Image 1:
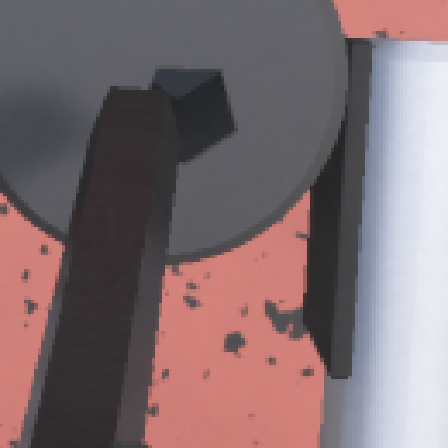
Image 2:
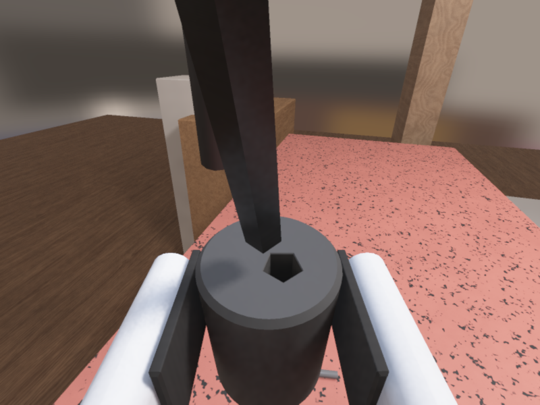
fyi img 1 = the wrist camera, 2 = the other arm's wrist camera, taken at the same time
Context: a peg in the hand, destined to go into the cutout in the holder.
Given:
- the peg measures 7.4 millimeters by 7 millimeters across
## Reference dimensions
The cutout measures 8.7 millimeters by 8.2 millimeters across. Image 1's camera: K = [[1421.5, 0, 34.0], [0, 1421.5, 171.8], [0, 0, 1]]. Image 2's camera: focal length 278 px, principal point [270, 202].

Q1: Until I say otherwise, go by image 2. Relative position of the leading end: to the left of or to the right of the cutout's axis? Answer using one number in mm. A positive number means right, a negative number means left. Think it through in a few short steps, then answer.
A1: Leading end at [263, 236], cutout at [282, 265]
Gap along the axis ≈ 8.4 mm
Pushed straight in, it lands at [264, 264]
Its miss has a component of 18.5 px left
Scale that way ≈ 4.46 px/mm
Offset = 18.5 / 4.46 = 4.1 mm
Final answer: -4.1
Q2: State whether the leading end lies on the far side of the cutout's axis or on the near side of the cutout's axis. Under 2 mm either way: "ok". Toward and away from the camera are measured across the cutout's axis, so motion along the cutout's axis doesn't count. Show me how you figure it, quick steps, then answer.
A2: Leading end at [263, 236], cutout at [282, 265]
Gap along the axis ≈ 8.4 mm
Pushed straight in, it lands at [264, 264]
Its miss has a component of 1.0 px to the far side
Scale that way ≈ 3.41 px/mm
Offset = 1.0 / 3.41 = 0.3 mm
Final answer: ok
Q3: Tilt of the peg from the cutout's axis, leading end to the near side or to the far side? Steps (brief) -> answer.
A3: If it were straight, the peg would be seen about 47° from end-on
It's seen about 28° from end-on
Its rear end leans 47 - 28 = 19° to the near side, so its leading end points to the far side
Final answer: Far side
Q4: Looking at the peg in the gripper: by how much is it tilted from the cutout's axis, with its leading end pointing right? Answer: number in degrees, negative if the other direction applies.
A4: +3
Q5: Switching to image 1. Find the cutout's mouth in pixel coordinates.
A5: [185, 112]
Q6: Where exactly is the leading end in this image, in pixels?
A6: [136, 122]
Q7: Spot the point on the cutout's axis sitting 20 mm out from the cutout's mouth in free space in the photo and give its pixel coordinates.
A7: [191, 157]
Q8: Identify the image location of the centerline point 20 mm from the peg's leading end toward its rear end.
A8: [110, 265]
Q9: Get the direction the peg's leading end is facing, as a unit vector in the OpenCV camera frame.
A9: [0.15, -0.52, 0.84]
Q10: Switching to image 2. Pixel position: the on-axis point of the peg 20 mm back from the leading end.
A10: [253, 173]
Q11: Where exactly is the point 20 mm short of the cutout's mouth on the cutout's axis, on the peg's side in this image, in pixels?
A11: [285, 190]
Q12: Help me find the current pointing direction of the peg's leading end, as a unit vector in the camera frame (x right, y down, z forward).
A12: [0.06, 0.56, 0.82]
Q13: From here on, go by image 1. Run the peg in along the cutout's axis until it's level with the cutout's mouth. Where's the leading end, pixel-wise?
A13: [138, 106]
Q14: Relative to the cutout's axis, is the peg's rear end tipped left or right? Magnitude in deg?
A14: 4° left
